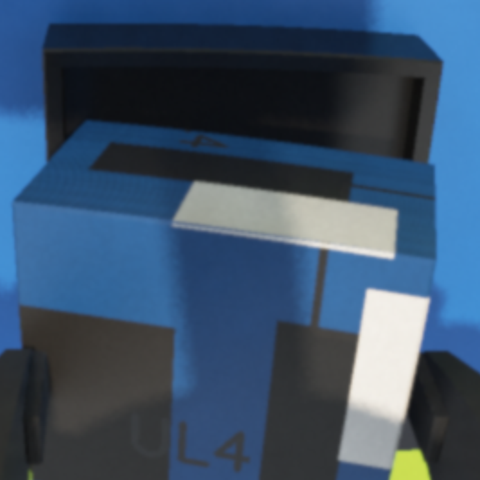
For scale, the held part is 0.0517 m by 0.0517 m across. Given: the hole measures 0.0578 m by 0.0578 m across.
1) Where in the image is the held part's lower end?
[246, 290]

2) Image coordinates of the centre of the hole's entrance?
[237, 230]

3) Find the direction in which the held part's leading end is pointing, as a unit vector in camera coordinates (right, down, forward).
[0.27, -0.58, 0.77]

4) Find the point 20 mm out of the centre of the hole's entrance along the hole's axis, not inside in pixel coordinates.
[250, 291]

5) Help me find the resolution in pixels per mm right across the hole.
5.9

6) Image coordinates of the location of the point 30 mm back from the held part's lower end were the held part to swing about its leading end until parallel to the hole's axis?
[269, 407]

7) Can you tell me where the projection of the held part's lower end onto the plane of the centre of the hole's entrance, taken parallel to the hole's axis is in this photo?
[237, 246]

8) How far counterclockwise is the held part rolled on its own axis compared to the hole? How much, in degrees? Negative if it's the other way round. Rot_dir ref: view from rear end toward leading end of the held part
0

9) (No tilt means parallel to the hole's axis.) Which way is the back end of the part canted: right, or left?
It's canted left.

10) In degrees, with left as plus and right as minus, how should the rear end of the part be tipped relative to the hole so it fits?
-15°

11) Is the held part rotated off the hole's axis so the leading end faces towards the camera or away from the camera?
Away

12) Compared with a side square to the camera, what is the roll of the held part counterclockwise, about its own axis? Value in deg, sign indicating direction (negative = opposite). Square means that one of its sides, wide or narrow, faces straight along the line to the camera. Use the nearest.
13

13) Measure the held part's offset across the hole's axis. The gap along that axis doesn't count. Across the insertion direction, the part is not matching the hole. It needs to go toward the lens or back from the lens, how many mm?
Toward the lens, 3.0 mm.

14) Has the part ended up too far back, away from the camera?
Yes
